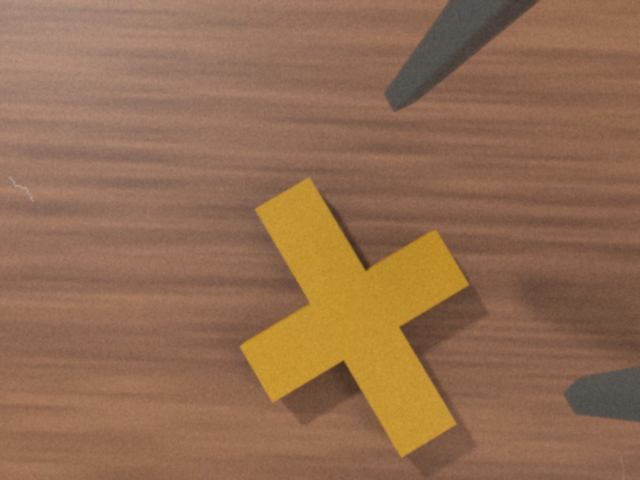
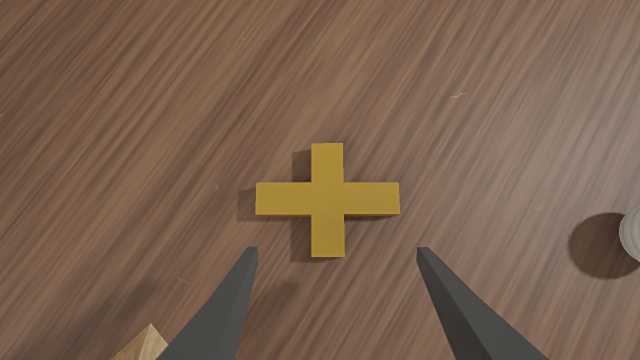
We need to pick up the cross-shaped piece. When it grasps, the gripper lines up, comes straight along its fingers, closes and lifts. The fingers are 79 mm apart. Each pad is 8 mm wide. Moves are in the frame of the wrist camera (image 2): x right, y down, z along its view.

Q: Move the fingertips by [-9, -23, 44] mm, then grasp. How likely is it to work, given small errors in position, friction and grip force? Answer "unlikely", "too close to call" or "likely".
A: unlikely

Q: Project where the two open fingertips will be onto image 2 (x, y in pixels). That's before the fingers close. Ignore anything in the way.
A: [255, 201] and [382, 201]

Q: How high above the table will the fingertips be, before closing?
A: 26 mm
